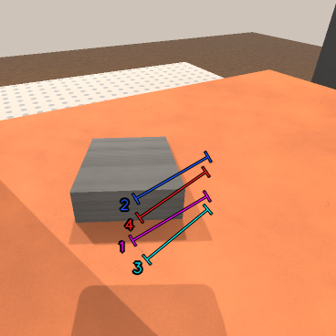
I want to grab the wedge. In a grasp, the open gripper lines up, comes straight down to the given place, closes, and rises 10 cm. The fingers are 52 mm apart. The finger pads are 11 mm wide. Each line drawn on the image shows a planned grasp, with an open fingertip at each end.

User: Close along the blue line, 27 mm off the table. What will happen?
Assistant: The fingers miss it, and close on air.
